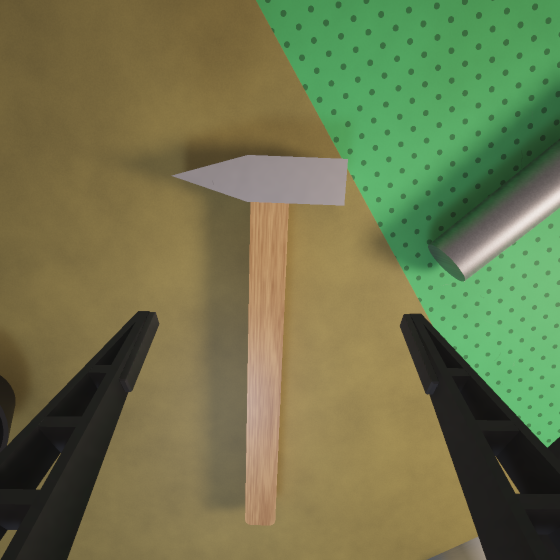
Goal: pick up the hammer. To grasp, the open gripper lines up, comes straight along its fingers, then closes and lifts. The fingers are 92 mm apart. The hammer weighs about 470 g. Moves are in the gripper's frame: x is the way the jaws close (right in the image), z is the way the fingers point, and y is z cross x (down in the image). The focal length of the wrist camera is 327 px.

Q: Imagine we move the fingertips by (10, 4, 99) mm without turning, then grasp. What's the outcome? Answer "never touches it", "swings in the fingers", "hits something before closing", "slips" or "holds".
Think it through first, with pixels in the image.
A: Open fingertips: (222, 209) and (369, 211)
Their height above the table: 13 mm
Way in: clear.
The fingers overlap it by 9 mm from their tips.
Width at the pads: 22 mm
Once gripped, the pads press on it head-on.
Weight: about 470 g
Center of mass: (274, 212)
The pads can hold that.
Answer: holds

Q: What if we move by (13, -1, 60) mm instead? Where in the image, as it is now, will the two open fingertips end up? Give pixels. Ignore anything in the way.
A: (217, 235) and (394, 236)

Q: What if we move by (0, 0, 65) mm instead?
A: (194, 230) and (366, 232)
